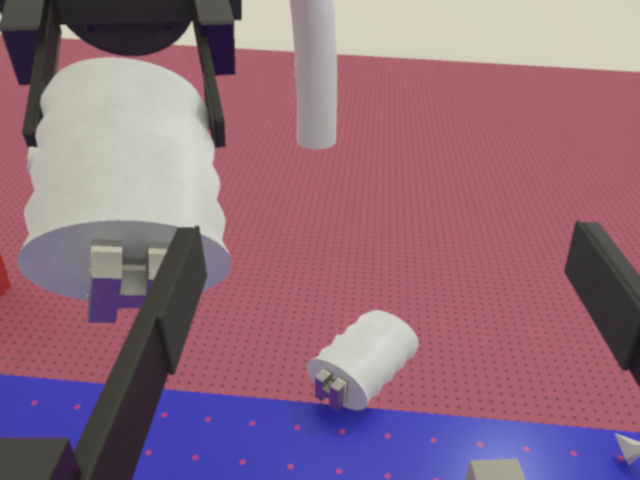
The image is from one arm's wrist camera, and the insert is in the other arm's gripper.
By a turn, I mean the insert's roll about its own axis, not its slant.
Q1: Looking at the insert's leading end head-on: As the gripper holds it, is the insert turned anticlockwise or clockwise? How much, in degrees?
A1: 14° clockwise
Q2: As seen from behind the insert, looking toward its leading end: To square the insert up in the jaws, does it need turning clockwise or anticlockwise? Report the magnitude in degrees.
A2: 14° clockwise
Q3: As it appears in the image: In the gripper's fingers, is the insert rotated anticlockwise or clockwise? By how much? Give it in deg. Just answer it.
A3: 14° clockwise
